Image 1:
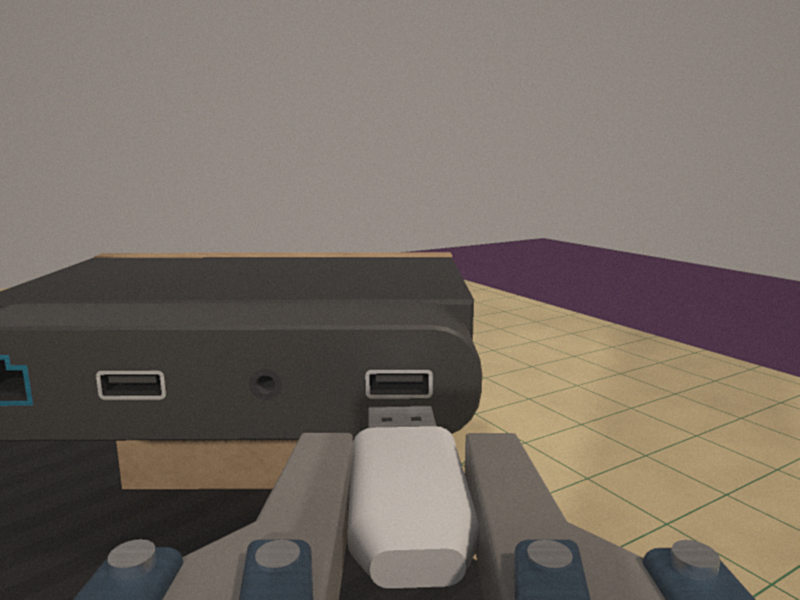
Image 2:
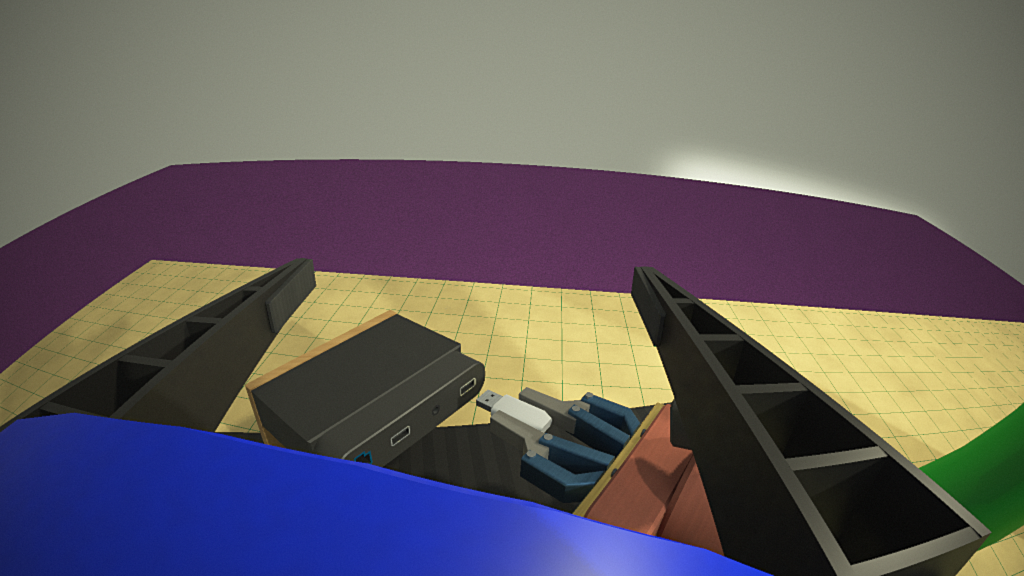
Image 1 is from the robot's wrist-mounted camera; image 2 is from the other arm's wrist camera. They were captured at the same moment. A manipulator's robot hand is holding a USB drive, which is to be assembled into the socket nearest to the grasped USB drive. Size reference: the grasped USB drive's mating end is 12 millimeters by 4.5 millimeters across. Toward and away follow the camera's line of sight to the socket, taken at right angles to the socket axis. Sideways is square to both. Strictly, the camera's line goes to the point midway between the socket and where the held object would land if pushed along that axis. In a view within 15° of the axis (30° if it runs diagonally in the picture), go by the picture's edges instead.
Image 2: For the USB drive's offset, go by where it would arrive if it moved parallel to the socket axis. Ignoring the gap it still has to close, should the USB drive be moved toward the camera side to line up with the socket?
Yes
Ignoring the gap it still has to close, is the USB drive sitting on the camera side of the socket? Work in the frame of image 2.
No
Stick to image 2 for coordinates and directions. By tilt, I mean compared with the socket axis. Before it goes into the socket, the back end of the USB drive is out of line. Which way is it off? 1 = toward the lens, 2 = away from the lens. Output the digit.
2
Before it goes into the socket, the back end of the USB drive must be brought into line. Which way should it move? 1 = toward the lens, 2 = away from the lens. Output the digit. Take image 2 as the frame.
1
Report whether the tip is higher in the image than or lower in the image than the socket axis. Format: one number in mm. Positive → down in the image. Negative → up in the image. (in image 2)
1.8
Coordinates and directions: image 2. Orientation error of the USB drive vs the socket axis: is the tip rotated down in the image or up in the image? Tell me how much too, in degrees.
down, 2 degrees
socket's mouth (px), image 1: (399, 384)
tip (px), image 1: (400, 417)
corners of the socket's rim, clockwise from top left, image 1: (369, 373), (429, 372), (428, 394), (369, 395)
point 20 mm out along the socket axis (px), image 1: (400, 426)
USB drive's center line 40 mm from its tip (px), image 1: (416, 550)
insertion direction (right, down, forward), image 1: [-0.01, -0.24, 0.97]
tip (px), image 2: (481, 397)
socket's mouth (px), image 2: (467, 386)
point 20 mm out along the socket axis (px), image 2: (495, 400)
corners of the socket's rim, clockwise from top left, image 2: (460, 388), (474, 378), (474, 385), (461, 395)
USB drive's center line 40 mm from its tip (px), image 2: (541, 424)
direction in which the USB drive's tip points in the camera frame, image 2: [-0.84, -0.27, 0.48]
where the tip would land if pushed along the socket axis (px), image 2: (467, 390)
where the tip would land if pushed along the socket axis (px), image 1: (399, 396)
